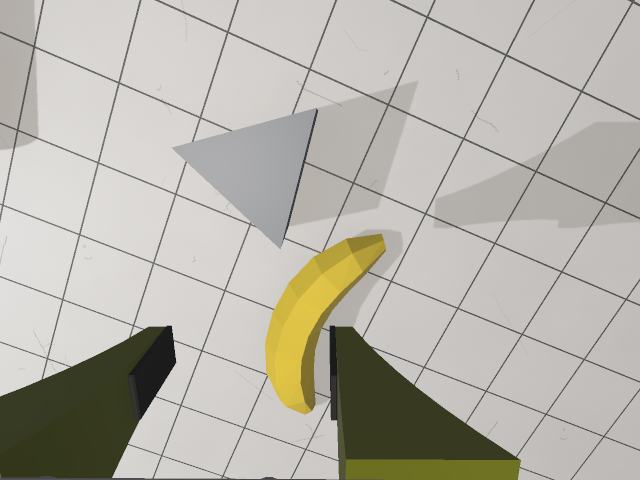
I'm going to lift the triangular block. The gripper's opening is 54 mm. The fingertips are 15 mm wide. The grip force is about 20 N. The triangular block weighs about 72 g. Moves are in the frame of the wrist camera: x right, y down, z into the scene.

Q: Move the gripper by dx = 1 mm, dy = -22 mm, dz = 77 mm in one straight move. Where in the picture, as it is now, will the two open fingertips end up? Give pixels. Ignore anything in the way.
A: [228, 265] and [328, 265]

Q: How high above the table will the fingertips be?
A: 18 mm

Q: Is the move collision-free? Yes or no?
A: No

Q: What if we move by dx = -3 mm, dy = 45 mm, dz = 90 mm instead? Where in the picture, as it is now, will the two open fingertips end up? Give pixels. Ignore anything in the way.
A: [225, 381] and [320, 381]
